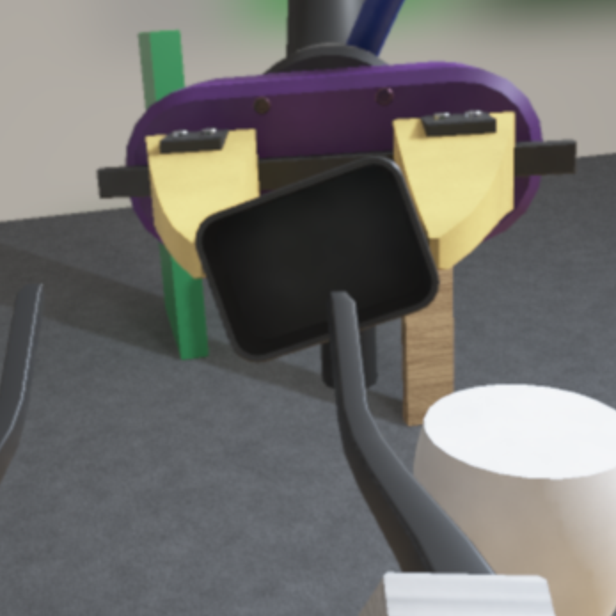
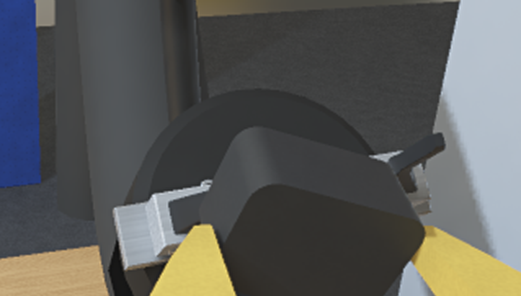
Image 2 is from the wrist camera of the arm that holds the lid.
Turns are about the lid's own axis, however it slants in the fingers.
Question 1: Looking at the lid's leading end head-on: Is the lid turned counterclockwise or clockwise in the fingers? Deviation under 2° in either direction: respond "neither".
counterclockwise
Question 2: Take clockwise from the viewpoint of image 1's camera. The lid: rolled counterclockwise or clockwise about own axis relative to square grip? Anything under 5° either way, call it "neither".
counterclockwise
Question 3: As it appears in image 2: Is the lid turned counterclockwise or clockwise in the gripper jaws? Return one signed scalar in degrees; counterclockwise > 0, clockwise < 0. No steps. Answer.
-17.1
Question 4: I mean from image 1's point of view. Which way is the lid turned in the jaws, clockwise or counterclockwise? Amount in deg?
counterclockwise, 17.1°
